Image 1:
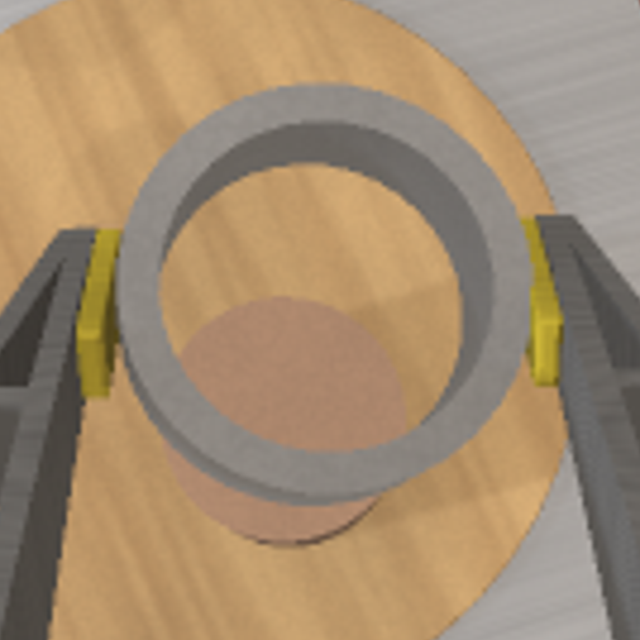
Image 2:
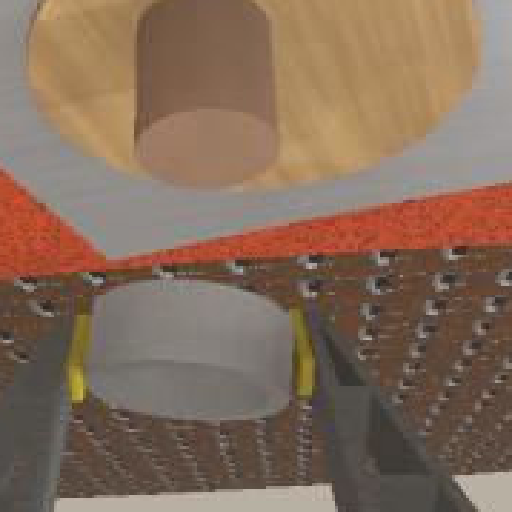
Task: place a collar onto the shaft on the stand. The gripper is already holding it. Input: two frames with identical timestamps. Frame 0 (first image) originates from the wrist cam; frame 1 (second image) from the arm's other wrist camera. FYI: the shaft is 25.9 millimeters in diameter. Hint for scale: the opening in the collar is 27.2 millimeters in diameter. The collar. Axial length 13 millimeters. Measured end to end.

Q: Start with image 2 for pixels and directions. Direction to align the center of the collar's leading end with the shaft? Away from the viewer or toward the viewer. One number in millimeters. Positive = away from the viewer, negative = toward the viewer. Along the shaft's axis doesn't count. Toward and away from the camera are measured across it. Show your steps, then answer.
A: Leading end at [193, 319], shaft at [207, 151]
Gap along the axis ≈ 29.6 mm
Pushed straight on, it lands at [189, 170]
Its miss has a component of 18.3 px away from the viewer
Scale that way ≈ 3.01 px/mm
Offset = 18.3 / 3.01 = 6.1 mm
Final answer: -6.1
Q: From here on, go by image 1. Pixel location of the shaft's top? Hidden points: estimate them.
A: [282, 418]
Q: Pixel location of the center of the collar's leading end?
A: [310, 313]
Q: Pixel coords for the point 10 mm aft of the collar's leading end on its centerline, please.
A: [323, 291]
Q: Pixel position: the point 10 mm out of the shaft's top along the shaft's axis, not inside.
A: [280, 408]
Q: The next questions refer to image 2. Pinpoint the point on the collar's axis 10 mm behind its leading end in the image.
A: [187, 376]
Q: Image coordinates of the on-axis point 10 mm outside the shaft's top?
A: [209, 200]
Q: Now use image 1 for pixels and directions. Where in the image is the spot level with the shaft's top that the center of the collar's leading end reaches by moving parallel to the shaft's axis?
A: [313, 359]
